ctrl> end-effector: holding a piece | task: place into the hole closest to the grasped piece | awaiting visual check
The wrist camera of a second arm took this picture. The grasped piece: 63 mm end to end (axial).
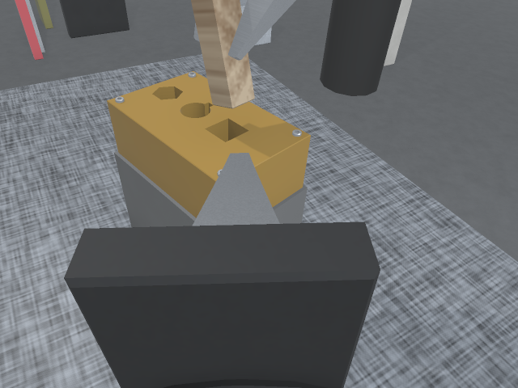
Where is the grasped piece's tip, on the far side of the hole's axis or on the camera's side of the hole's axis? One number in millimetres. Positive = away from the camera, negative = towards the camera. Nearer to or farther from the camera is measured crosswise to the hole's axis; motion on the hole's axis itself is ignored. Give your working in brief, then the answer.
Tip at (233, 102), hole at (226, 129)
Gap along the axis ≈ 14.8 mm
Pushed straight in, it lands at (233, 126)
Its miss has a component of 3.2 px away from the camera
Scale that way ≈ 0.98 px/mm
Offset = 3.2 / 0.98 = 3.3 mm
So: 3.3
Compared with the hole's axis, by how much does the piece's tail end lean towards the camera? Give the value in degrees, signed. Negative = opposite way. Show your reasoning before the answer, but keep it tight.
If it were straight, the piece would be seen about 61° from end-on
It's seen about 73° from end-on
Its tail end leans 73 - 61 = 12° away from the camera, so its tip points towards the camera
So: -12
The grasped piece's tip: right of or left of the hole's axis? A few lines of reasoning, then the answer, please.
Tip at (233, 102), hole at (226, 129)
Gap along the axis ≈ 14.8 mm
Pushed straight in, it lands at (233, 126)
Its miss has a component of 6.8 px right
Scale that way ≈ 1.82 px/mm
Offset = 6.8 / 1.82 = 3.7 mm
So: right
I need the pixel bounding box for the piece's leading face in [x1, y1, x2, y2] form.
[214, 96, 253, 108]
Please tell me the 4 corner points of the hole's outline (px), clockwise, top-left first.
(204, 128), (228, 118), (249, 130), (225, 142)
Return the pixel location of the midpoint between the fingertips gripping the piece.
(216, 49)
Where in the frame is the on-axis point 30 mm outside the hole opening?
(226, 78)
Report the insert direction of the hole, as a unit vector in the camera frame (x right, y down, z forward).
[-0.05, 0.75, 0.66]
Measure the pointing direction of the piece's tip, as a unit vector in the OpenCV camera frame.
[0.14, 0.85, 0.50]
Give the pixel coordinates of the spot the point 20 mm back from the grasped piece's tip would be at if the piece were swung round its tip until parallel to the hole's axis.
(234, 66)
